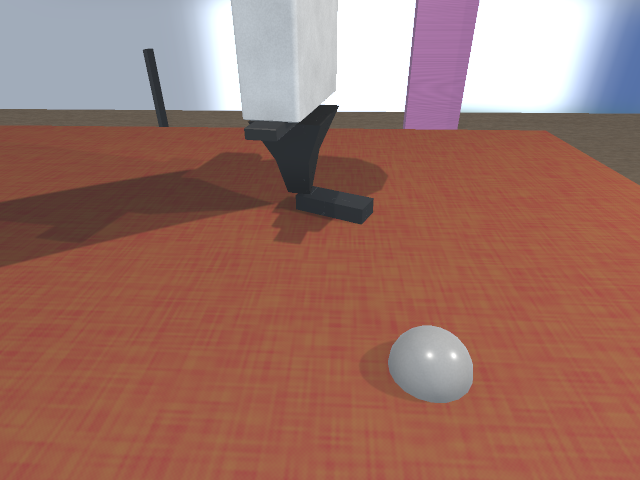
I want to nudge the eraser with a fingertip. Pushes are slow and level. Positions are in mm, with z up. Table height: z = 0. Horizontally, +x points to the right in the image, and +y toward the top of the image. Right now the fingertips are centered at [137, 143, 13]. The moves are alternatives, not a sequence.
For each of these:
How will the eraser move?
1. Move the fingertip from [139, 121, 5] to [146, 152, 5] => It slides, and turns clockwise by about 40° (seen from above).
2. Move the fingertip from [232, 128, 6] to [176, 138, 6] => It slides along with almost no turn.
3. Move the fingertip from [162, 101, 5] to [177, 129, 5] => It slides, and turns counterclockwise by about 20° (seen from above).
